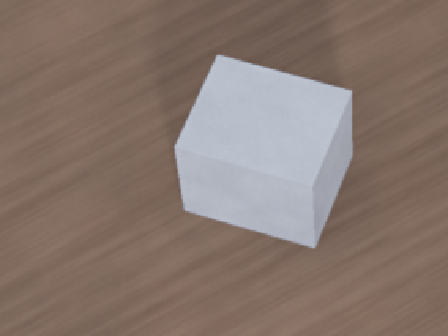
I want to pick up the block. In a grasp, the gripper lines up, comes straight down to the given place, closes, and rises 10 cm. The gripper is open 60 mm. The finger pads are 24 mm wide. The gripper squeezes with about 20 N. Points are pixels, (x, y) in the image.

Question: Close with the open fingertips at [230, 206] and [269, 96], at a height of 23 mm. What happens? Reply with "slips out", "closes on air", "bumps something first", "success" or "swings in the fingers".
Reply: success
